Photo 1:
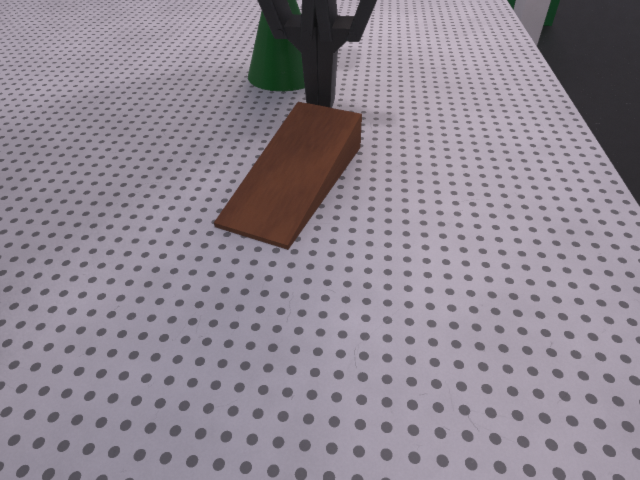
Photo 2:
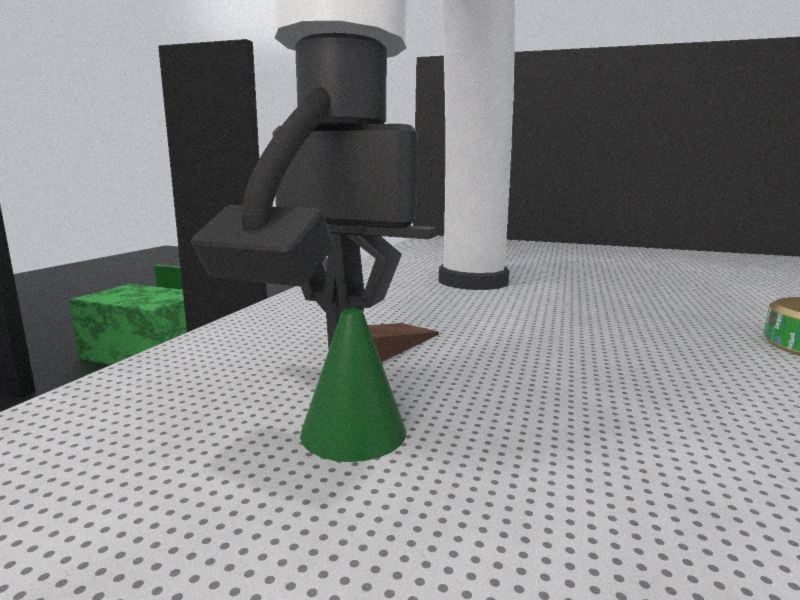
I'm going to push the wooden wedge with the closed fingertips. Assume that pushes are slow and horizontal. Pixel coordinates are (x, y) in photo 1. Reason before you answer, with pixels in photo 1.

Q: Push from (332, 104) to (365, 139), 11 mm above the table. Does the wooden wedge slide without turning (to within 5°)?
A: Center of mass: (304, 160)
Looking along the push, its line passes 38 mm left of the center of mass.
Pushing on the left turns it clockwise.
Answer: No
